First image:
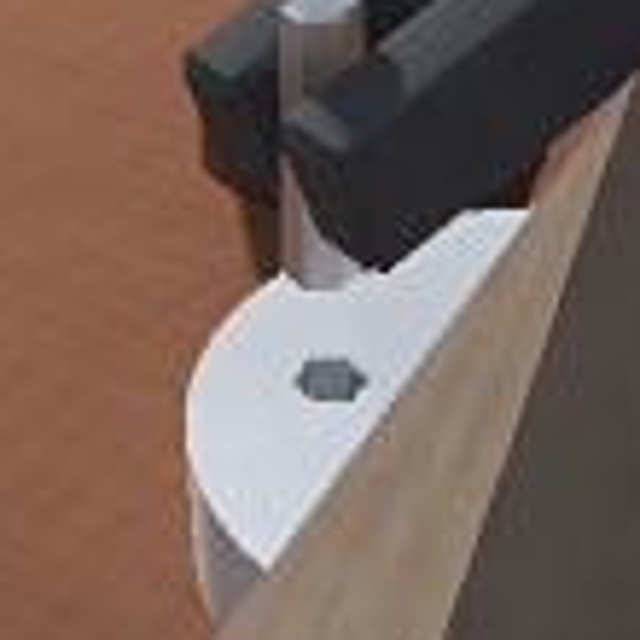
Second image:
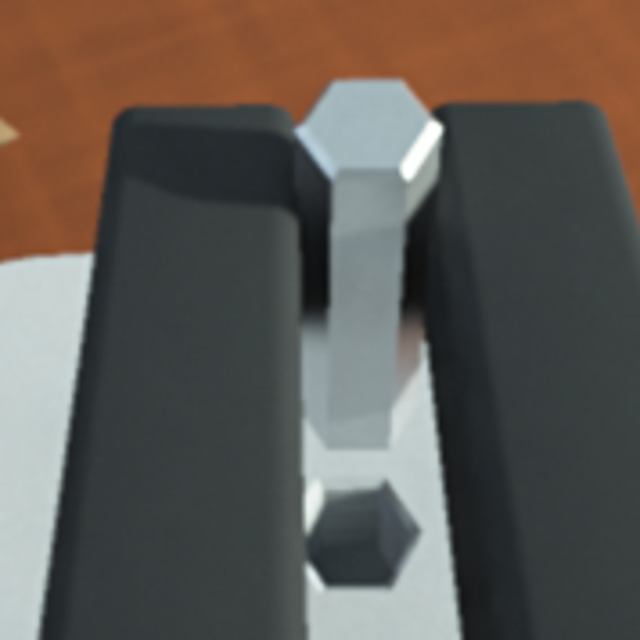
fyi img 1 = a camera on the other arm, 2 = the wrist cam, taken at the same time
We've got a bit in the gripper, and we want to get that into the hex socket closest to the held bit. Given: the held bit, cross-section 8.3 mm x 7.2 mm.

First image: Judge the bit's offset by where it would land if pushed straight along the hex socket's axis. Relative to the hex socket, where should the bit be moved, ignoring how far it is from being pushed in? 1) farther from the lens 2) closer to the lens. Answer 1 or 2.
1
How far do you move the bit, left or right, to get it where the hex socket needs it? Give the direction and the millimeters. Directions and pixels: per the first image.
1.3 mm right
